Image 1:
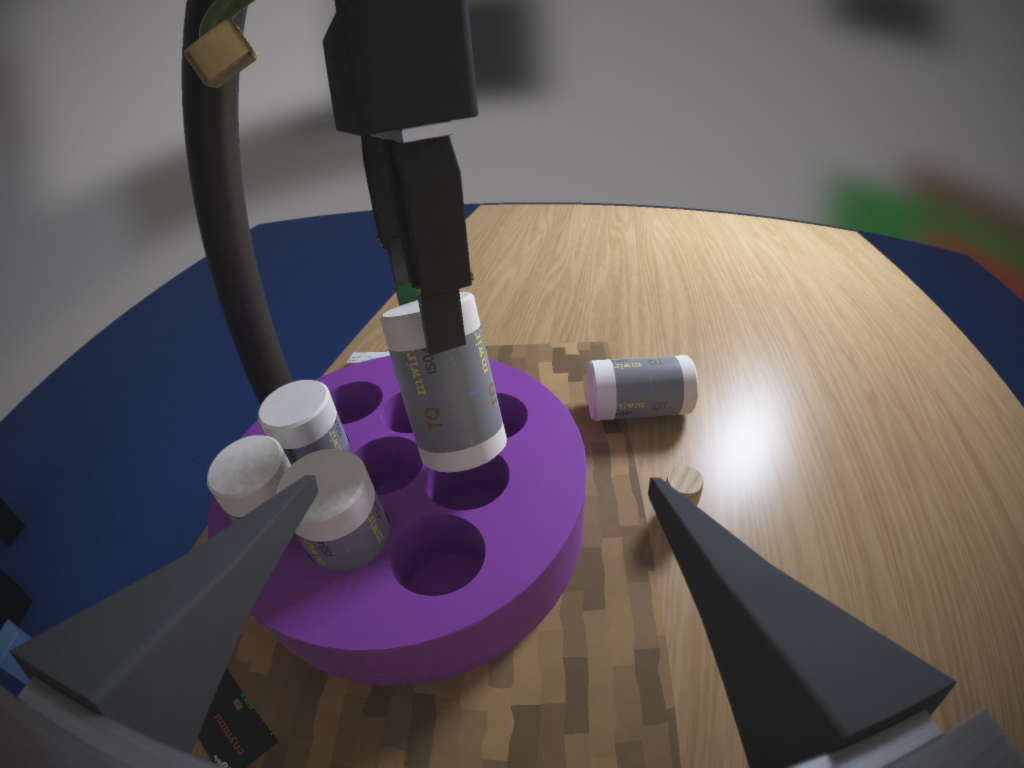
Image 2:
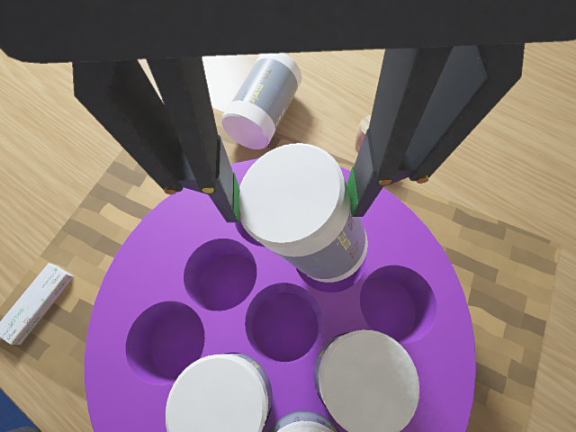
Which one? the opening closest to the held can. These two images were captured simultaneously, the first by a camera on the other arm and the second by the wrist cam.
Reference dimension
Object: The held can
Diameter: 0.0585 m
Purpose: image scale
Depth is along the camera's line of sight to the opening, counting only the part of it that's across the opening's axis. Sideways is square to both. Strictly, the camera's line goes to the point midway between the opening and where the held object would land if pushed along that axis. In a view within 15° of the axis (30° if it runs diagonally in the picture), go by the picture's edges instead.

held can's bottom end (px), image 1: (464, 450)
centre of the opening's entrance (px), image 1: (466, 476)
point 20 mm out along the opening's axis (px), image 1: (462, 456)
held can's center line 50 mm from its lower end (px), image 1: (445, 381)
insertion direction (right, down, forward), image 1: [0.08, 0.80, 0.59]
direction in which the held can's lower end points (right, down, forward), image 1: [0.20, 0.92, 0.33]
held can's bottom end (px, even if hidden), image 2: (329, 245)
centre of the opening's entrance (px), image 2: (329, 255)
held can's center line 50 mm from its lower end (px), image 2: (312, 223)
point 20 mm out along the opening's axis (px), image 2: (332, 249)
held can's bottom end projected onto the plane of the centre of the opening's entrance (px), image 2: (326, 252)
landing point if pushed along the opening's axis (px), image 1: (469, 473)
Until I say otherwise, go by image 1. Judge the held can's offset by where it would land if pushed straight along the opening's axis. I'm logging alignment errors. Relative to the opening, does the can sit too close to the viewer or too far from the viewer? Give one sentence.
It sits too far from the viewer.
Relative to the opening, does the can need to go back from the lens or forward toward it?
Forward toward the lens, 2.7 mm.
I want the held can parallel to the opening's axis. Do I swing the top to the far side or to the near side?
near side
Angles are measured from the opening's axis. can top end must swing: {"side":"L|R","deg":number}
{"side":"R","deg":4}
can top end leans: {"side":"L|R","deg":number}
{"side":"L","deg":4}
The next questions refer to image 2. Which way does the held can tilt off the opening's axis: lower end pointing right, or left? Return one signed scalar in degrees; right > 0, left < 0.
17
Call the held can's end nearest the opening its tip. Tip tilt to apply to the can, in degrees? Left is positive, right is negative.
+17°
